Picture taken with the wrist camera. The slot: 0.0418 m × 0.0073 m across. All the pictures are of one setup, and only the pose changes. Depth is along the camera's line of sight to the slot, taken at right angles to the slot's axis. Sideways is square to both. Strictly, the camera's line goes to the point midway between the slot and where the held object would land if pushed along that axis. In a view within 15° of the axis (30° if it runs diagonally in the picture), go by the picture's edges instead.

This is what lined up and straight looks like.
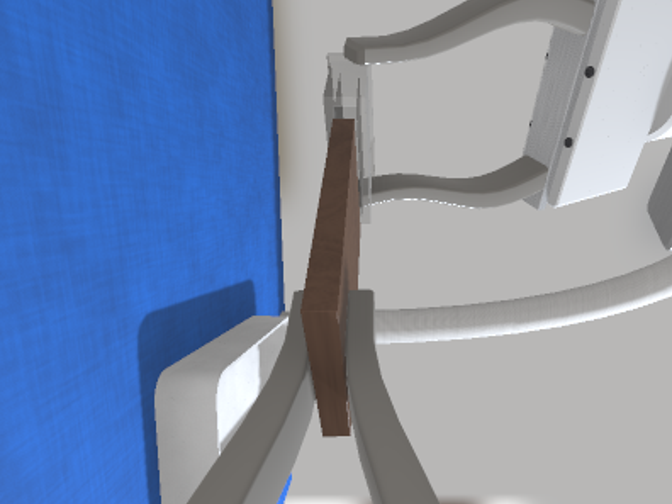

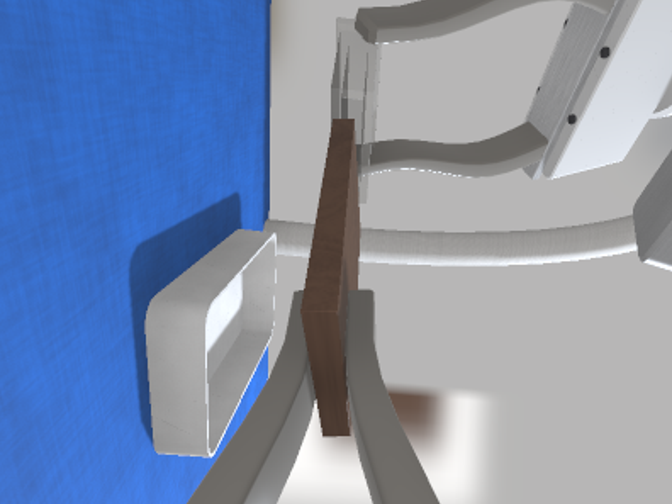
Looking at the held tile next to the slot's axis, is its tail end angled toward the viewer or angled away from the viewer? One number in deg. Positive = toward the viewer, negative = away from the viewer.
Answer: +13

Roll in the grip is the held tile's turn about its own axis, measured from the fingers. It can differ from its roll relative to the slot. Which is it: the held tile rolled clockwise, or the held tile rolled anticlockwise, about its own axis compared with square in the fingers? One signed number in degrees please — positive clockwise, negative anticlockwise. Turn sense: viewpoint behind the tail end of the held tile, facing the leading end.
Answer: 0

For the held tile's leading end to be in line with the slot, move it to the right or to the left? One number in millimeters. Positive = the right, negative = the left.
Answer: 0

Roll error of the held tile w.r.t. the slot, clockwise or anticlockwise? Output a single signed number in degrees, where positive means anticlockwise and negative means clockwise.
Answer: +5

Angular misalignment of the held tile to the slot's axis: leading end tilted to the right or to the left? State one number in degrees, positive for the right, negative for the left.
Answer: 0

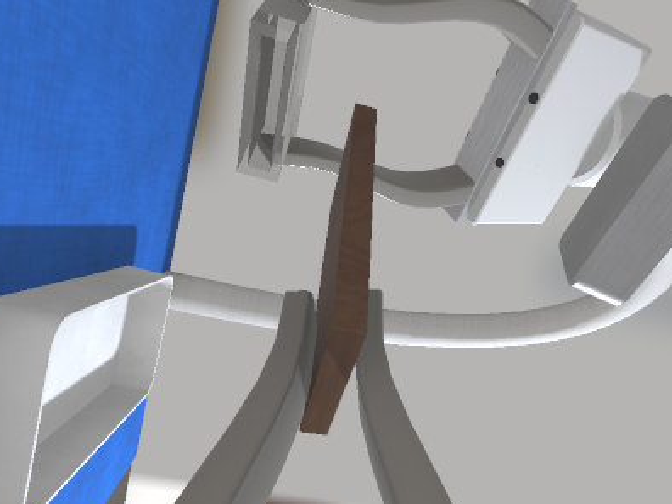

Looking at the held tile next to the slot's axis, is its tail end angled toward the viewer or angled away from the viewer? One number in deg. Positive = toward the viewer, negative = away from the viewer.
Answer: -5

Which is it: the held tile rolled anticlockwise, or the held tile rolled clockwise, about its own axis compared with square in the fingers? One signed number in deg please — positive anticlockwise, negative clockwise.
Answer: -16

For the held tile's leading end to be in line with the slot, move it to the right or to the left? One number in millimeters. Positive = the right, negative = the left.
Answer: -30

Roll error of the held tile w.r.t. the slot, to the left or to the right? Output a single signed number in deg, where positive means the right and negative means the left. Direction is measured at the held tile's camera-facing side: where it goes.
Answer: -1

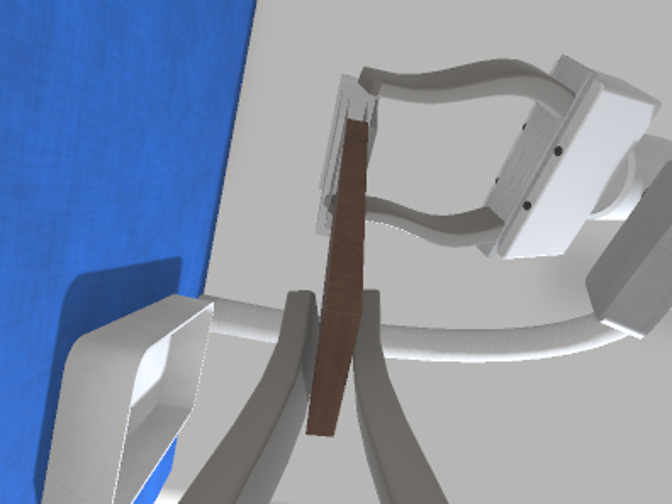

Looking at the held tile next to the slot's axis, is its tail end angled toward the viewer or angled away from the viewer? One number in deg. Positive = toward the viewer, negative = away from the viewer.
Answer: -1

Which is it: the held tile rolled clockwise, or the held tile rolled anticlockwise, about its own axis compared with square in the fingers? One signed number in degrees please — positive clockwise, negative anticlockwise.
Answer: +12

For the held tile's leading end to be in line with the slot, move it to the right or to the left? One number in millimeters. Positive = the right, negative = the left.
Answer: -1

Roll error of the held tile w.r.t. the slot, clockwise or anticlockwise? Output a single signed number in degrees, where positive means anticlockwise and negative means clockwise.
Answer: +4

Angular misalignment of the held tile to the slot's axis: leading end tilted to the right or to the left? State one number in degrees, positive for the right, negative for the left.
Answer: 0

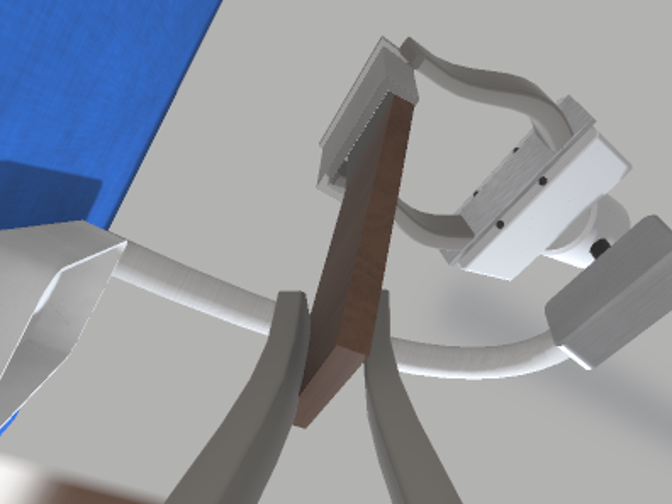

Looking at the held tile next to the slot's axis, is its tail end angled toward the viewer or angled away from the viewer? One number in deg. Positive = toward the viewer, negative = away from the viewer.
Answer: -11

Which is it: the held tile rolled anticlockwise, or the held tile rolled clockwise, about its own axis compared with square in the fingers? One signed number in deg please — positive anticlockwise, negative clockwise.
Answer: -25

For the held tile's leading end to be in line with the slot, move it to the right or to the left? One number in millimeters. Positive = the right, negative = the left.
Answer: -4

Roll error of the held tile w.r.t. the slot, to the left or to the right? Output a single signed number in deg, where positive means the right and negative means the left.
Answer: -8

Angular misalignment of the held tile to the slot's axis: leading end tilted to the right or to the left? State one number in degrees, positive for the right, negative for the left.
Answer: +9
